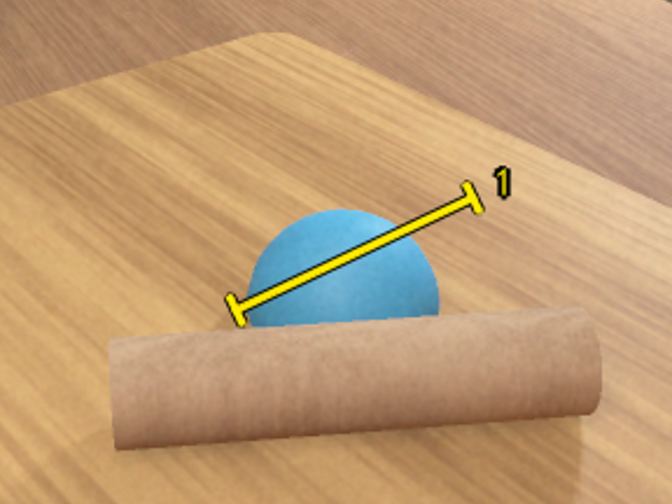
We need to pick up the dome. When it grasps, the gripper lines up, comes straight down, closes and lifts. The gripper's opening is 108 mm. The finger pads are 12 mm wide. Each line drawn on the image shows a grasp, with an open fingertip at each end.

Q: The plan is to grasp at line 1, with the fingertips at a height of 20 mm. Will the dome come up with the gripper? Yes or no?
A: No
